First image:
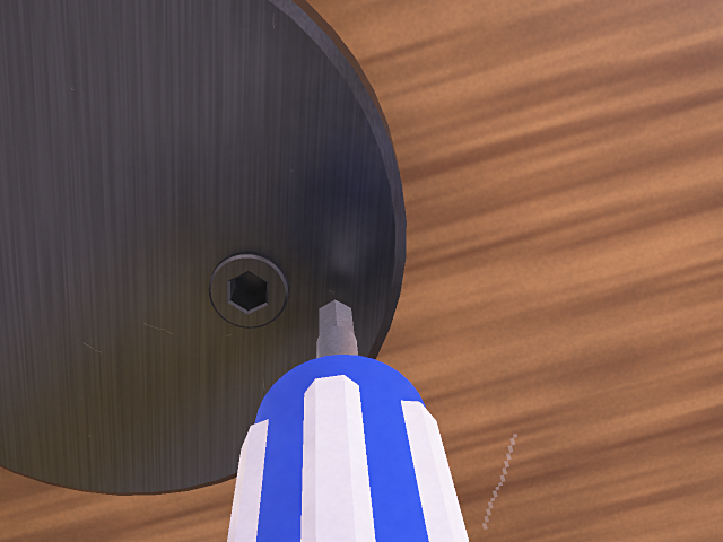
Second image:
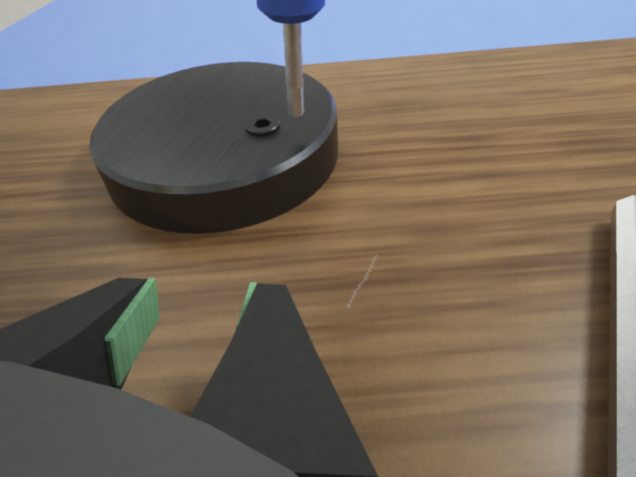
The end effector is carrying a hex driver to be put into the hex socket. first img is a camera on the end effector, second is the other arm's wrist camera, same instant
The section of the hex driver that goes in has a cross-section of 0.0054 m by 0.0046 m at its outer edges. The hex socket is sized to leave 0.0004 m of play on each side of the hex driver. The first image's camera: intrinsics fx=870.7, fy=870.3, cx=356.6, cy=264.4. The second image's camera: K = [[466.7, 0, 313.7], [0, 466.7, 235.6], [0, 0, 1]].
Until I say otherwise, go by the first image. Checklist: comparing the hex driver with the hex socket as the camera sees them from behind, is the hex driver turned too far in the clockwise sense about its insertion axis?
No
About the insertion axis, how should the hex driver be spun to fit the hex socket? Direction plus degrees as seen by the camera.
CW 3°
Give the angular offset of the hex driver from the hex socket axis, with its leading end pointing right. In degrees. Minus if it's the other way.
-2
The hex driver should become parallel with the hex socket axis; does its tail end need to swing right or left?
left
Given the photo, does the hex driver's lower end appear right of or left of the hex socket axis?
right
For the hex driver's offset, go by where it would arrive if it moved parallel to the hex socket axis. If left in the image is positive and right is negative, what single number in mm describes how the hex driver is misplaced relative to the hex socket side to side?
-13.2 mm
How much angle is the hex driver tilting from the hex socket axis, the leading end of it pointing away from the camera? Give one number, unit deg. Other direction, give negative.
1
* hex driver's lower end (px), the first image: [335, 316]
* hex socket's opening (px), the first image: [248, 292]
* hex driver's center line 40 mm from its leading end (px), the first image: [344, 465]
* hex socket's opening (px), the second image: [262, 122]
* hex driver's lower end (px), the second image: [296, 113]
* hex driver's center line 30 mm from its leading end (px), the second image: [291, 18]
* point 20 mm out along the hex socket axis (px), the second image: [253, 66]
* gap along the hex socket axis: 5.2 mm
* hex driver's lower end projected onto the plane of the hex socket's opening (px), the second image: [297, 127]
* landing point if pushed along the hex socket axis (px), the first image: [335, 302]
